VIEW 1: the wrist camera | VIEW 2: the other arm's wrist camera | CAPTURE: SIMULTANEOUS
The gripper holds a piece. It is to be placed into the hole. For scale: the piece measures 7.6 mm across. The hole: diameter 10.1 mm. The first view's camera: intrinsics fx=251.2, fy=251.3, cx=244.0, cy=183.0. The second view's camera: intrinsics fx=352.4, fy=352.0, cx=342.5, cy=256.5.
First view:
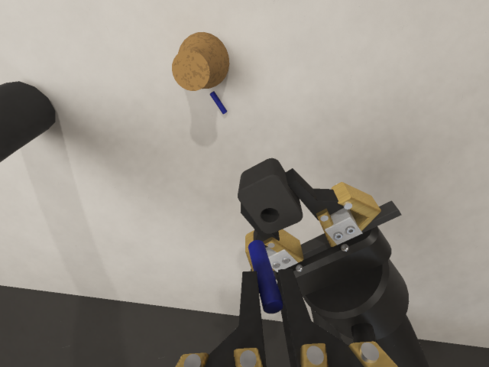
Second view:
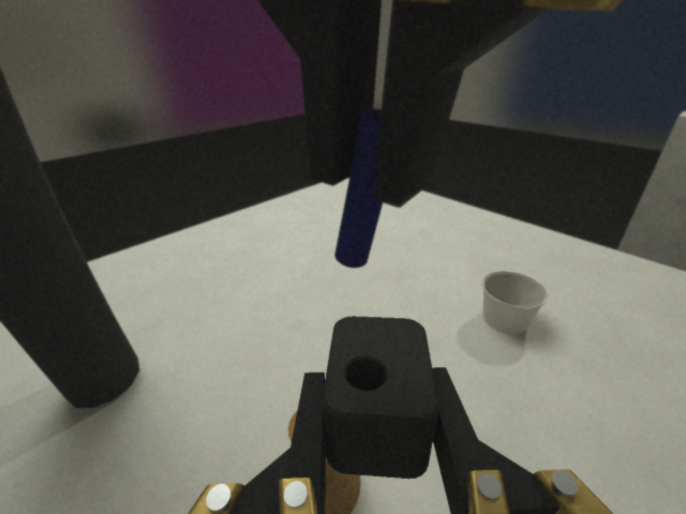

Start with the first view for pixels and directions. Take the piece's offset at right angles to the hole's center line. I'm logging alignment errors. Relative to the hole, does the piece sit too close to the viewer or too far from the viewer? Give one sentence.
It sits too close to the viewer.
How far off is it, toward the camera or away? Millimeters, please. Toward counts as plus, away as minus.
+4.1 mm
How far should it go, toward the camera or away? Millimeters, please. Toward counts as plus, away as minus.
-4.1 mm
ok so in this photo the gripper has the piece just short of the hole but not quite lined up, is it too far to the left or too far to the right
too far to the left
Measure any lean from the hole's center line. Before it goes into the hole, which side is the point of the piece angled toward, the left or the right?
It's angled toward the left.
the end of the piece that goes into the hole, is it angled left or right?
left
